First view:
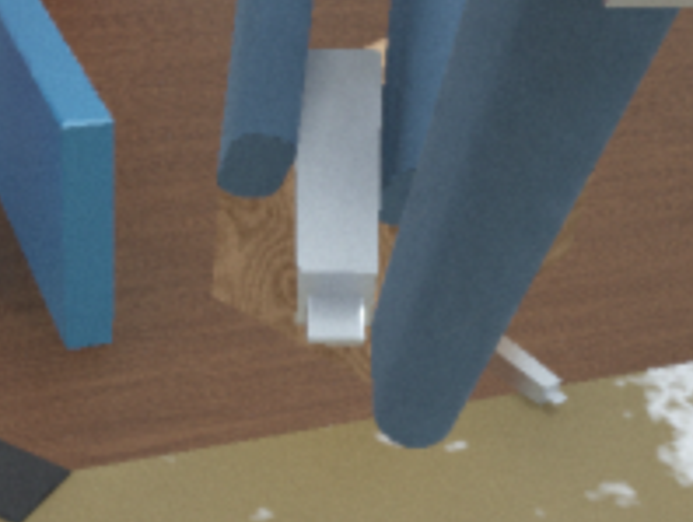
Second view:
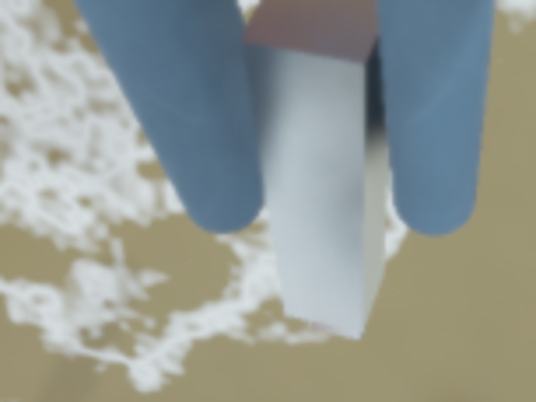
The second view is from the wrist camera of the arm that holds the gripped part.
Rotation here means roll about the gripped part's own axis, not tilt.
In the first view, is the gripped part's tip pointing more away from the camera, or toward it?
Toward
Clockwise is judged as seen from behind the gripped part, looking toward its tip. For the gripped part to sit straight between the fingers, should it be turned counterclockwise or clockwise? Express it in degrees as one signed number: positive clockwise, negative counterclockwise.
-13.8
